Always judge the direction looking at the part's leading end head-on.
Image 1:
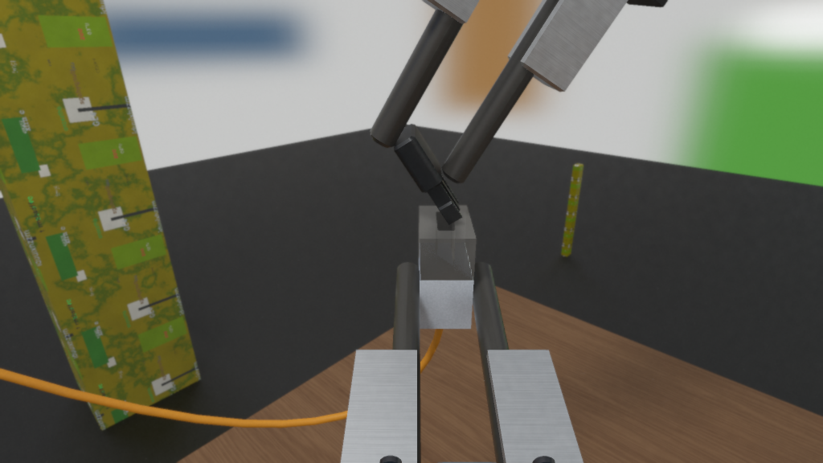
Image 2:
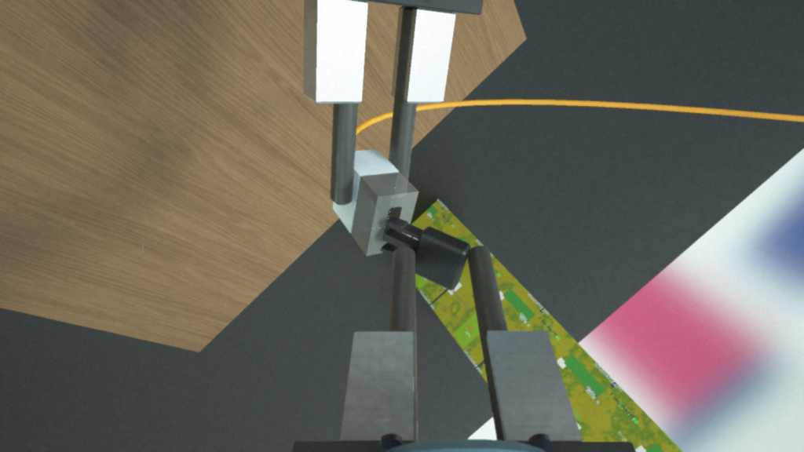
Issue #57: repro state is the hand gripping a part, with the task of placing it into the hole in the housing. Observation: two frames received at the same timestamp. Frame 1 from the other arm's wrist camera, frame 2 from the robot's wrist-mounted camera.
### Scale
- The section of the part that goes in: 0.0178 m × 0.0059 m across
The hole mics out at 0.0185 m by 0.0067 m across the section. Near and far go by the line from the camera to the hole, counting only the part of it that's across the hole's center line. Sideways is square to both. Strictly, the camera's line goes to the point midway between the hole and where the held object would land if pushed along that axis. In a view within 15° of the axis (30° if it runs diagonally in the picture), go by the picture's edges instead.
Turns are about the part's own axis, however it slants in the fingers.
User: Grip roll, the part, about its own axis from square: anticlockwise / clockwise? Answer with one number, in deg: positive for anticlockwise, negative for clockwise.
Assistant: 25
